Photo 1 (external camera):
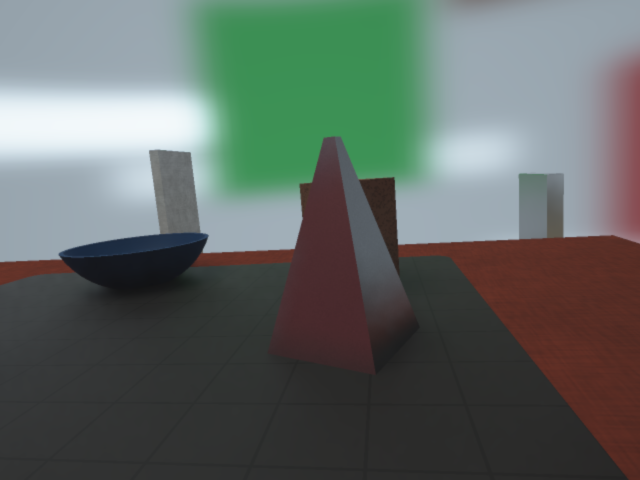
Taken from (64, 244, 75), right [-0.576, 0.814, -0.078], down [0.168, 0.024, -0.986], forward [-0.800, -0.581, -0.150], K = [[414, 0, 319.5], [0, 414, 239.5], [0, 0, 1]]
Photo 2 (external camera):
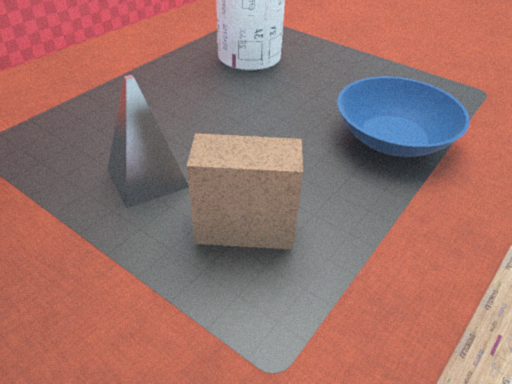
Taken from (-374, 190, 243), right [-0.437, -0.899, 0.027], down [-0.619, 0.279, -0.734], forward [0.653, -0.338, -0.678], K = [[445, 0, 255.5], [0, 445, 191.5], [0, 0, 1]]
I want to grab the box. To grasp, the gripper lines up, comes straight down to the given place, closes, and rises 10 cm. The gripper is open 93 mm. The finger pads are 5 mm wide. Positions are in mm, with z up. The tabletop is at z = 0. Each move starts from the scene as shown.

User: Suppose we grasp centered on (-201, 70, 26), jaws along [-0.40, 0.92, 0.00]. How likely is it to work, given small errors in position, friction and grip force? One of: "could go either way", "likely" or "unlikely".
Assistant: unlikely

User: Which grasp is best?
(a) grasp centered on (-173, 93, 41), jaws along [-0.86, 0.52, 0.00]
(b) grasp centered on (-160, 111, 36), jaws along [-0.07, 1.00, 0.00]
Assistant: (a)

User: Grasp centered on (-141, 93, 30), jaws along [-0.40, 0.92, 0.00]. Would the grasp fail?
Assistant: Yes

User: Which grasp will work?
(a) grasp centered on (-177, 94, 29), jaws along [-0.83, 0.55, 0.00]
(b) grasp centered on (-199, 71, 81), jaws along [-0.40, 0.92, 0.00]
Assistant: (a)

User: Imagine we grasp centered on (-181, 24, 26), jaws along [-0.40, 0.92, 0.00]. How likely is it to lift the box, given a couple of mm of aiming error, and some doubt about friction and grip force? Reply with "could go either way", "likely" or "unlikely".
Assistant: unlikely

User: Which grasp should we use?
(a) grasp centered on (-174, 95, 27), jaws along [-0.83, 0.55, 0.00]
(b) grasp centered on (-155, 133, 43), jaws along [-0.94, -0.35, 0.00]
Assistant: (a)

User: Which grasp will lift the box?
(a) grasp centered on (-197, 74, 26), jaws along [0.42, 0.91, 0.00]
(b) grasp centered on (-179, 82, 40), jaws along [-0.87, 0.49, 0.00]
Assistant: (b)
